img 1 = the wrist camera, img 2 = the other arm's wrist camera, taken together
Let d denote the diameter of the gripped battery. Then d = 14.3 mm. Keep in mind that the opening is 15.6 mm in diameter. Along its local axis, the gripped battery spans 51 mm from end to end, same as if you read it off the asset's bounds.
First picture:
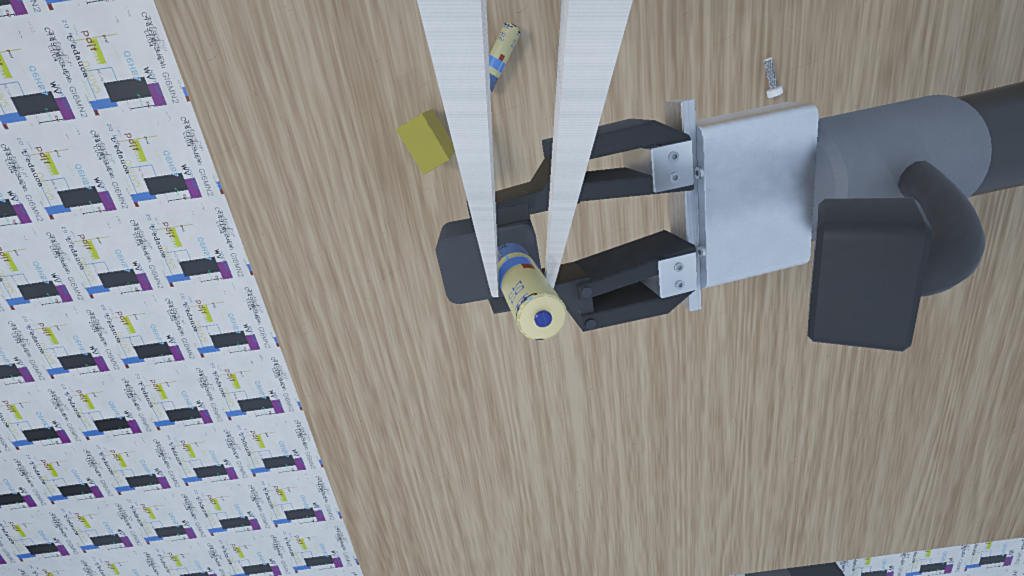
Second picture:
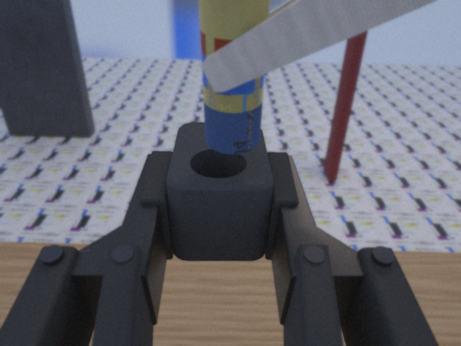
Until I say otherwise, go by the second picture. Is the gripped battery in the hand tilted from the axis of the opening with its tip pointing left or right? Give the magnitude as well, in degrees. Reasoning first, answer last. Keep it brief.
Tip at (232, 138)
30 mm back along its center line: (234, 19)
If it were straight, that would be at (236, 15)
The difference has a component of 2.5 px left
At about 4.72 px/mm, that's 2.5 / 4.72 = 0.5 mm
Its back end leans asin(0.5 / 30) = 1° that way, so its tip points right
Answer: 1° right
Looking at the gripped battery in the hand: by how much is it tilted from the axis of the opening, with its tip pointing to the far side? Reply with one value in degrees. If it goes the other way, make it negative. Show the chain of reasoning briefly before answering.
Tip at (232, 138)
30 mm back along its center line: (234, 19)
If it were straight, that would be at (236, 15)
The difference has a component of 3.4 px to the near side
At about 0.83 px/mm, that's 3.4 / 0.83 = 4.1 mm
Its back end leans asin(4.1 / 30) = 8° that way, so its tip points to the far side
Answer: 8
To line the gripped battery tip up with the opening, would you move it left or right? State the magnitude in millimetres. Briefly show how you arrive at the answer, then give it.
Tip at (232, 138), opening at (218, 162)
Gap along the axis ≈ 7.4 mm
Pushed straight in, it lands at (231, 163)
Its miss has a component of 13.6 px right
Scale that way ≈ 3.66 px/mm
Offset = 13.6 / 3.66 = 3.7 mm
Answer: 3.7 mm left
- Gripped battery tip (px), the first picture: (509, 261)
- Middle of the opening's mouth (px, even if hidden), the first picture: (509, 263)
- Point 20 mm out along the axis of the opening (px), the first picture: (512, 282)
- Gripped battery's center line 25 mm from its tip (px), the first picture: (523, 285)
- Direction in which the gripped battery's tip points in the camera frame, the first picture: [-0.19, -0.36, 0.91]
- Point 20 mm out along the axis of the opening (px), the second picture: (218, 91)
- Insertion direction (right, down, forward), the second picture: [-0.02, 0.84, 0.54]
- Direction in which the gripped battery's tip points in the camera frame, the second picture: [0.00, 0.76, 0.65]
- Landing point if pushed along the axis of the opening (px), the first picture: (508, 254)
